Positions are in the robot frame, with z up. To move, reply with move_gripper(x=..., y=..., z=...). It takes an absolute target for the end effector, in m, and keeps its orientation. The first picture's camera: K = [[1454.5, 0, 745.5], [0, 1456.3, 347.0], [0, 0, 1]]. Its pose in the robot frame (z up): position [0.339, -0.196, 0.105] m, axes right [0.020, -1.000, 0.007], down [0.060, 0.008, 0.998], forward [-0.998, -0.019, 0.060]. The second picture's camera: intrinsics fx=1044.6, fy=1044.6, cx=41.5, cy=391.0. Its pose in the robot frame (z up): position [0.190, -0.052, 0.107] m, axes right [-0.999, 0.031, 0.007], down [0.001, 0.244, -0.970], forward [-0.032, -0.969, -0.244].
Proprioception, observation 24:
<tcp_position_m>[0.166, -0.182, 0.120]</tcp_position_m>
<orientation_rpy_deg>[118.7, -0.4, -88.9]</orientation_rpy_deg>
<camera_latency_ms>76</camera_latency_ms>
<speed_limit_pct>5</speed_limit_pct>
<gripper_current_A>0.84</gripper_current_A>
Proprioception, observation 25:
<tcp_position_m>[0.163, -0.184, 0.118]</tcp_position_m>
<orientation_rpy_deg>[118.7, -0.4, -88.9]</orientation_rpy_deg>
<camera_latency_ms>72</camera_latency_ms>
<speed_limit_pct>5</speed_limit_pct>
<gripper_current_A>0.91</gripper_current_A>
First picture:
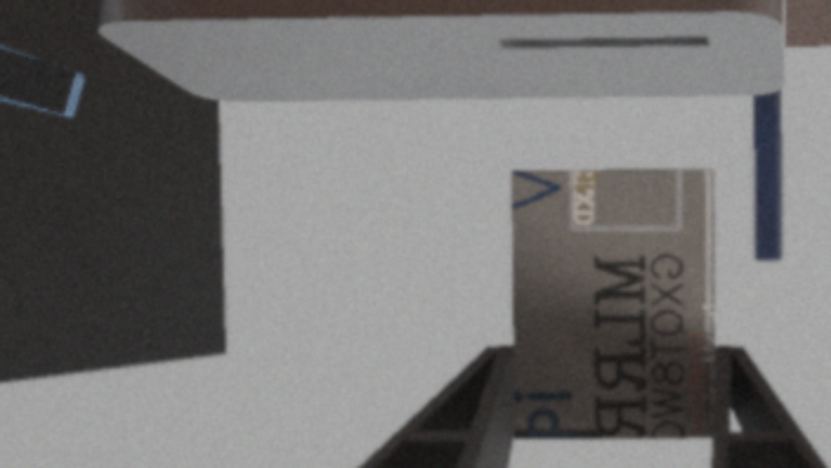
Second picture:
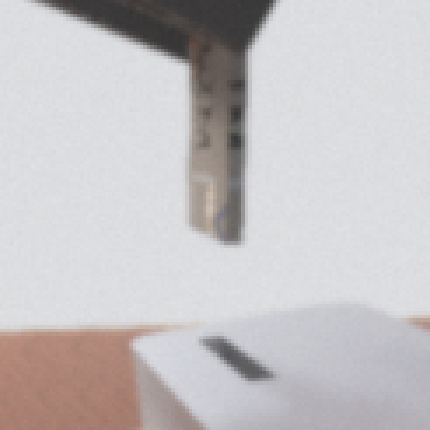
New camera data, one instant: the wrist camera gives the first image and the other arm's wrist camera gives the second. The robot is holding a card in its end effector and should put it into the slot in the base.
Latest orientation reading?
[118.7, -0.4, -88.9]
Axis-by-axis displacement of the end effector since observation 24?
[-0.003, -0.002, -0.002]
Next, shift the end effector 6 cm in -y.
move_gripper(x=0.163, y=-0.244, z=0.118)
